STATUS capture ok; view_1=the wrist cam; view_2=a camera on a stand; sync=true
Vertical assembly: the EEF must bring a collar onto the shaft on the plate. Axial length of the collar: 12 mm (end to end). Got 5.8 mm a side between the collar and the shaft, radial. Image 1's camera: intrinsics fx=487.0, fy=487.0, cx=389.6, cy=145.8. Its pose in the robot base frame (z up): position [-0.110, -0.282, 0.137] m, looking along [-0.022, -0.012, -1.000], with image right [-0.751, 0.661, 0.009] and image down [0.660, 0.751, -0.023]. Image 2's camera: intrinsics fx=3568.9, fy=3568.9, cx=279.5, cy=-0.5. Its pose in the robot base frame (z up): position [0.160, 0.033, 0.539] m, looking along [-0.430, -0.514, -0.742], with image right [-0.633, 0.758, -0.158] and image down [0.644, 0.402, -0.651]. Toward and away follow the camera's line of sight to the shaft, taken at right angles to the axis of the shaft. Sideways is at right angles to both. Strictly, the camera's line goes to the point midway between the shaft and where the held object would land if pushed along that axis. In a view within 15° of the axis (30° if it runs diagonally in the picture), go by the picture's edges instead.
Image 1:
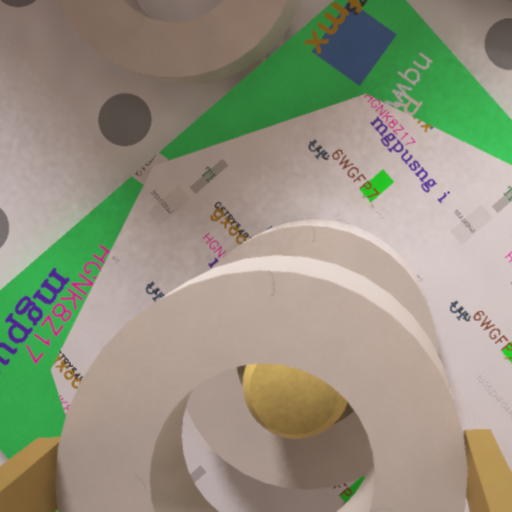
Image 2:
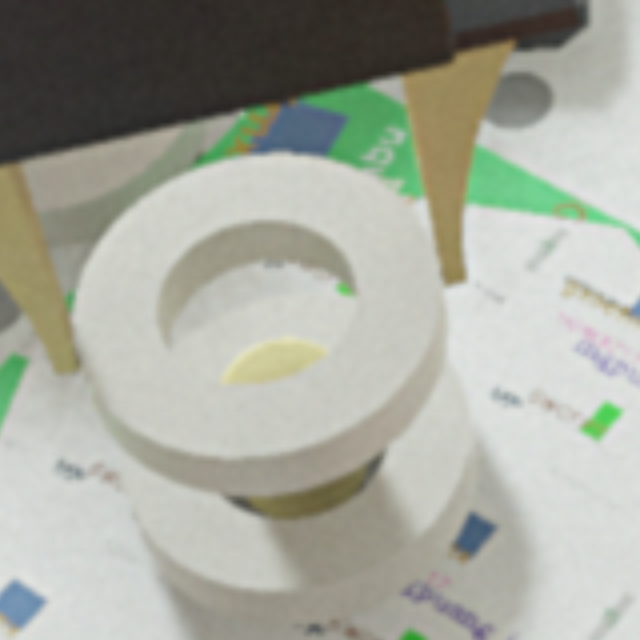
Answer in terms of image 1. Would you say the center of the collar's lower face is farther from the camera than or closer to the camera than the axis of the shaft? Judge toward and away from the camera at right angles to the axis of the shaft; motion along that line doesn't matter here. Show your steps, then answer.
Image 1: leading end at (279, 433), shaft at (295, 388)
Image 2: leading end at (267, 342), shaft at (280, 385)
Let g be the gap along the axis, d the offset away from image 1's camera, and s the offset to the right in image 1
s ≈ 0.3 mm
In image 1 it looks 7.4 mm out along the axis: 0.45 g + 0.89 d = 7.4
In image 2 it looks 7.7 mm out along the axis: 0.59 g - 0.73 d - 0.34 s = 7.7
Solving: g = 14.5 mm, d = 1.0 mm
=> farther
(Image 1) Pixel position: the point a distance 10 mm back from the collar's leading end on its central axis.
(265, 468)
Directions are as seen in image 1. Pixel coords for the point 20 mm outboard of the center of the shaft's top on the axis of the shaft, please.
(272, 445)
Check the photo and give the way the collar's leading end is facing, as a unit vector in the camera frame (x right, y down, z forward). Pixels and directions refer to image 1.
[-0.01, 0.02, 1.00]
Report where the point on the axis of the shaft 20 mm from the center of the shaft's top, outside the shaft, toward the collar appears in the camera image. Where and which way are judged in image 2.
(261, 318)
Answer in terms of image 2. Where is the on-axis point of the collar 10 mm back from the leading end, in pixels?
(257, 307)
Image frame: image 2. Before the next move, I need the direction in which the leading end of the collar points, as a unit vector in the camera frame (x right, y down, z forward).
[0.15, 0.65, 0.74]
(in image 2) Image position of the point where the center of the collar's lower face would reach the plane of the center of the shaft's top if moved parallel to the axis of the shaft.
(280, 390)
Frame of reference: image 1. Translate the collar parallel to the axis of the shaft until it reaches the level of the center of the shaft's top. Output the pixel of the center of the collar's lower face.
(294, 393)
